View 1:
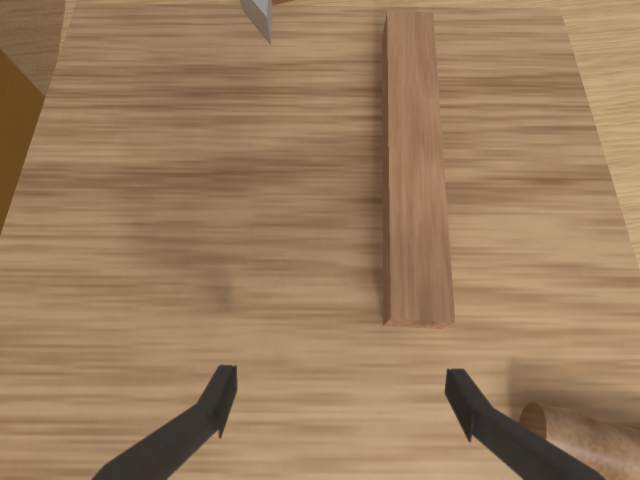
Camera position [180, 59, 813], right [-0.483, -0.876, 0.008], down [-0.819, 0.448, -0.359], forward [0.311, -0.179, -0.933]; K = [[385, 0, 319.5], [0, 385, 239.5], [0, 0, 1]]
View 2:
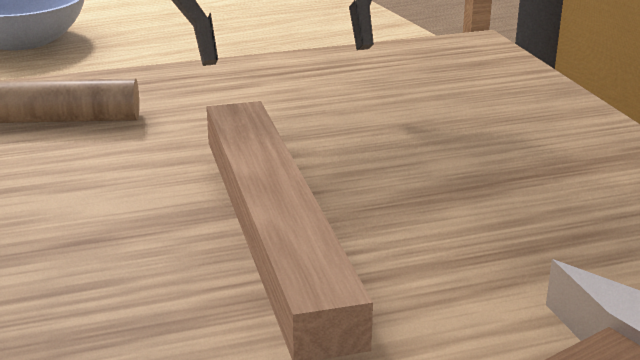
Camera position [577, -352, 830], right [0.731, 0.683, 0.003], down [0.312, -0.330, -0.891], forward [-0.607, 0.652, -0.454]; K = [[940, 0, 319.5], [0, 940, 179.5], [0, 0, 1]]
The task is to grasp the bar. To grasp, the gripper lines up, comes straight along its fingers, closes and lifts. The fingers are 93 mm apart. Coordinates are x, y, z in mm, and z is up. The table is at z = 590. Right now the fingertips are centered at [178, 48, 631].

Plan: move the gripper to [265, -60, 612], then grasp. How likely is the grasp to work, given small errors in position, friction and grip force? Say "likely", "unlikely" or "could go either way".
likely

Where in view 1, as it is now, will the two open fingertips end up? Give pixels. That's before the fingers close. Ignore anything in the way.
[345, 155] and [496, 158]

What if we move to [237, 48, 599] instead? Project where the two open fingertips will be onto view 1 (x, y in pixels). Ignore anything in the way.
[204, 282] and [367, 285]

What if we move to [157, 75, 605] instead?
[213, 447] and [408, 450]

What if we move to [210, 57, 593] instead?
[210, 333] and [376, 336]
